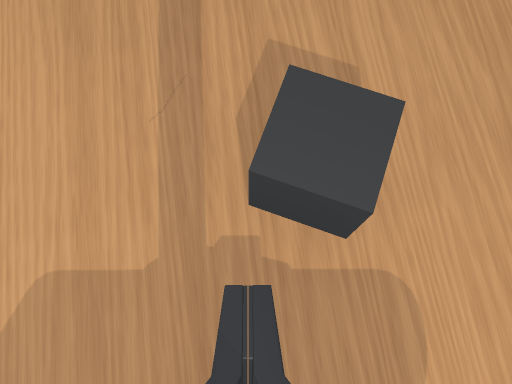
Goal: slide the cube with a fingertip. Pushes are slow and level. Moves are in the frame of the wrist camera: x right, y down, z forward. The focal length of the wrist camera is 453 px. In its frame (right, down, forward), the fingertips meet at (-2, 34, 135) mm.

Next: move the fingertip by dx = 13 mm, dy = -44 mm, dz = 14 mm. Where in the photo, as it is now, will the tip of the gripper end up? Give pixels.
(287, 163)

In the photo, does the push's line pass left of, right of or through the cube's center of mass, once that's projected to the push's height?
Left of it

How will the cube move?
It slides, and turns clockwise by about 20° (seen from above).

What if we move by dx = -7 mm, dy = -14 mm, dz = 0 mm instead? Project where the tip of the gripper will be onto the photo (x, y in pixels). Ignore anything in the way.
(223, 258)

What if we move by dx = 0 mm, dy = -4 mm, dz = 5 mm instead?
(248, 290)

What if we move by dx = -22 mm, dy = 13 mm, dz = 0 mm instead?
(175, 349)
